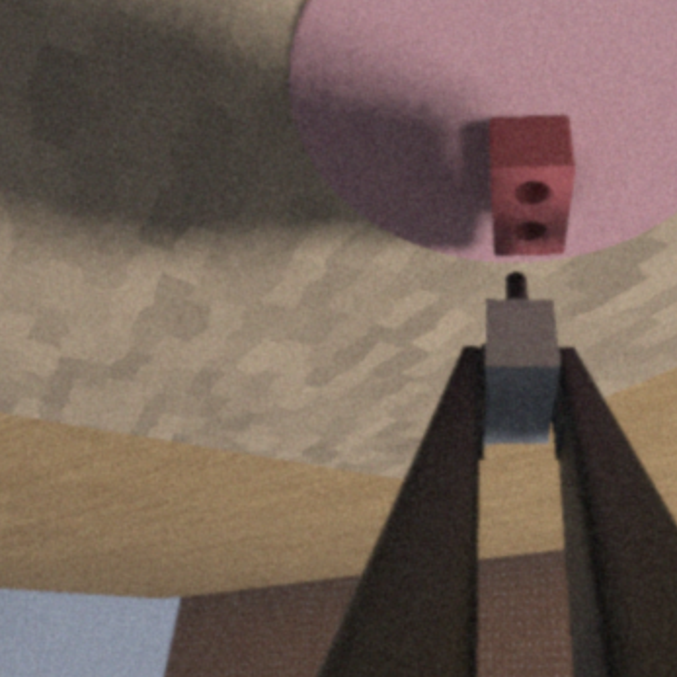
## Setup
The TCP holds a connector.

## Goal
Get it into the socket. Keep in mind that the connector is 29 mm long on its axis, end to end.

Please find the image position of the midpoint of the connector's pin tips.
(514, 299)
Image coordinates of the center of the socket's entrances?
(530, 215)
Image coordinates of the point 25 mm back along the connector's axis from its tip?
(518, 389)
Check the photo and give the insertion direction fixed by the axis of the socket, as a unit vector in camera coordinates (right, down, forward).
[-0.02, -0.87, 0.49]
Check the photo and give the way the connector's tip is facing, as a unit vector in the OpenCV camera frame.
[-0.01, -0.73, 0.69]
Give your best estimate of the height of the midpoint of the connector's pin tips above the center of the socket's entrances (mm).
10 mm
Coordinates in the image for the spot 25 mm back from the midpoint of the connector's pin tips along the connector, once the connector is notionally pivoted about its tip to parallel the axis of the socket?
(519, 405)
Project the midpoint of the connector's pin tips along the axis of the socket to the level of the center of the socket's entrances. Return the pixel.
(513, 263)
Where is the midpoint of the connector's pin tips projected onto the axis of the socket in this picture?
(533, 254)
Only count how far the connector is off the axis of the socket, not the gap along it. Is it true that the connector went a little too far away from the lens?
Yes
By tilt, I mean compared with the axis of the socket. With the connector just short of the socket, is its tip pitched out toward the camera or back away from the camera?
Back away from the camera
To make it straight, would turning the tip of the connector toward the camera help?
Yes
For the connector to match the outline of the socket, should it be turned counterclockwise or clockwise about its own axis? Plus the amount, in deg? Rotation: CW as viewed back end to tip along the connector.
Counterclockwise, 2°
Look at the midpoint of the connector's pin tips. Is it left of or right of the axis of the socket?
Left
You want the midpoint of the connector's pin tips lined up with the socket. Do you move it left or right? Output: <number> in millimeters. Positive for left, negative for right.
-4
